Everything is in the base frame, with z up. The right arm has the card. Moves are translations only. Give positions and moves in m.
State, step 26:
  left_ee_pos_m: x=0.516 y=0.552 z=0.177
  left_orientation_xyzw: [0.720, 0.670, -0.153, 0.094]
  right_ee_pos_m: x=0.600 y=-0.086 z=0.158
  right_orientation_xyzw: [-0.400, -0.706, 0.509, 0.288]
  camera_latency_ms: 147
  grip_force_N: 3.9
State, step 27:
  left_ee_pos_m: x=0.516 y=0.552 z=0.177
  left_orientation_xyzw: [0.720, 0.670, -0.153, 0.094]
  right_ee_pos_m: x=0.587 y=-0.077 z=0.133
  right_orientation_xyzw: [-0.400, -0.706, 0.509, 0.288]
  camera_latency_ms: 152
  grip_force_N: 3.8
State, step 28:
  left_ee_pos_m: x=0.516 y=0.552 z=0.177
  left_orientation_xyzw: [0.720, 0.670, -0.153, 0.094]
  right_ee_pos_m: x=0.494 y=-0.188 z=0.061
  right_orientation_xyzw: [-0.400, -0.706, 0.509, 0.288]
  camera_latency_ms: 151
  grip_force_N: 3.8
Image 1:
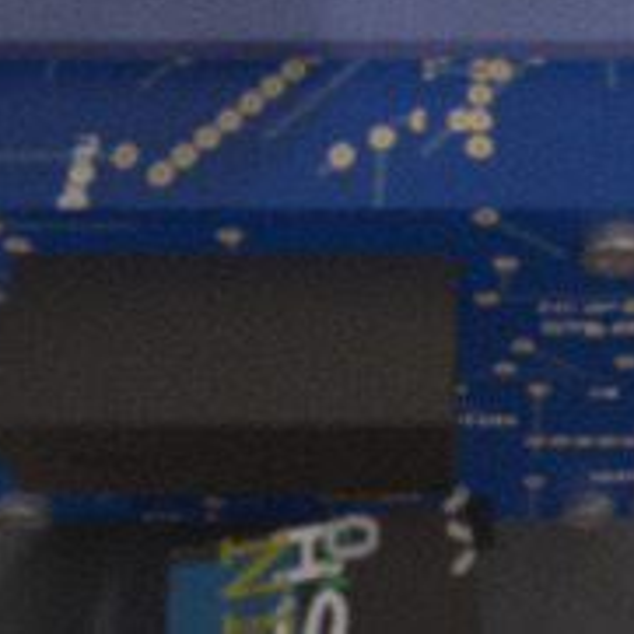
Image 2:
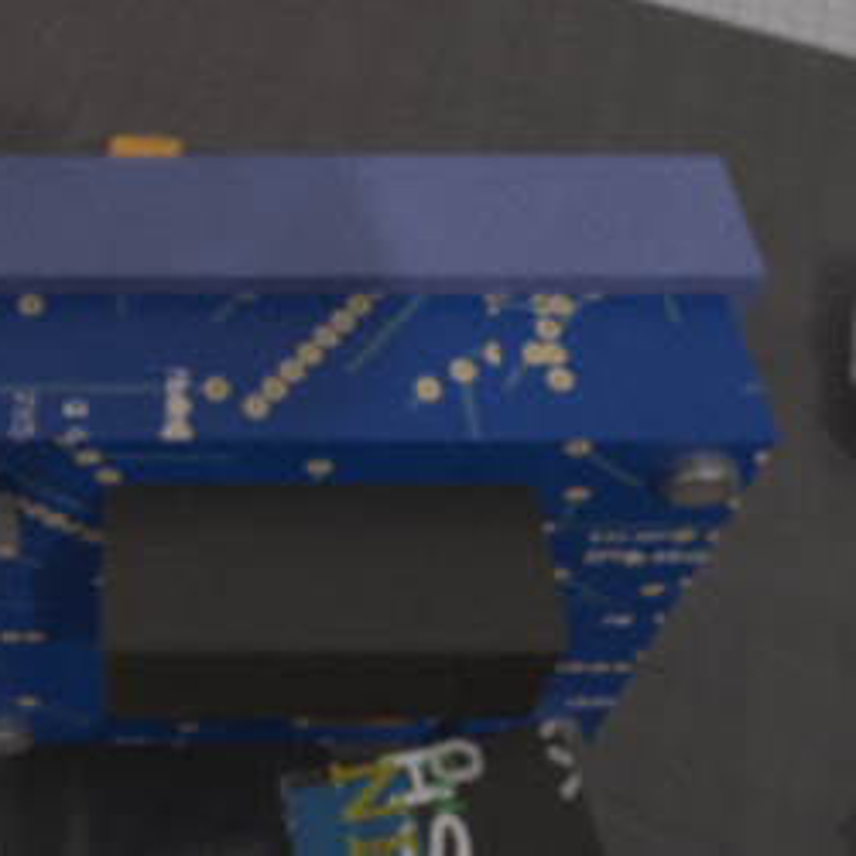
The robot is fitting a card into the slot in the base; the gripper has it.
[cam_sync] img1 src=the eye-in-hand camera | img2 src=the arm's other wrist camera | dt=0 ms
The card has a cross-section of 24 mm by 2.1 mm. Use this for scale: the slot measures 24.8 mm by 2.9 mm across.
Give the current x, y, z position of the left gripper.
x=0.516 y=0.552 z=0.177
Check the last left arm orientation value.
[0.720, 0.670, -0.153, 0.094]
